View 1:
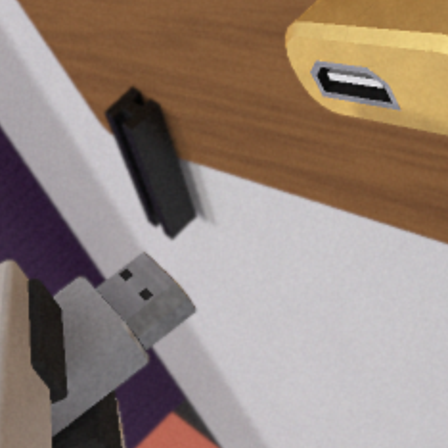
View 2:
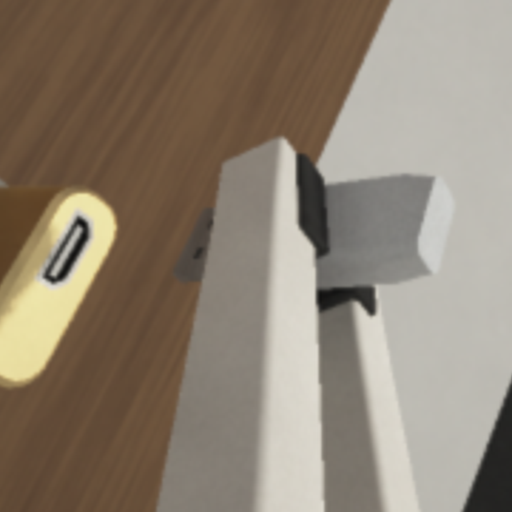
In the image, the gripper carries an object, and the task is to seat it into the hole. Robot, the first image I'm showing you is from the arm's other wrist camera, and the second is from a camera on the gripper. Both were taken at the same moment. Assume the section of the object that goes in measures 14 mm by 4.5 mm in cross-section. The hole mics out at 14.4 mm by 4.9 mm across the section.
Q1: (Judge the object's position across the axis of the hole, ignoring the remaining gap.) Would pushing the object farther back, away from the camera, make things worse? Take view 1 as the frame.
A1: Yes
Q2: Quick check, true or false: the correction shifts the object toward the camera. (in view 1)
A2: True
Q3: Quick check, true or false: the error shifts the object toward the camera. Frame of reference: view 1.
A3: False
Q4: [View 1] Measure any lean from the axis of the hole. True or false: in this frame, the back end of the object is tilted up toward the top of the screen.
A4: True
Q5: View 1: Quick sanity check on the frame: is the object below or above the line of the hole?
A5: Below
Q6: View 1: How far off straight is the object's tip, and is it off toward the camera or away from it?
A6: 6°, toward the camera
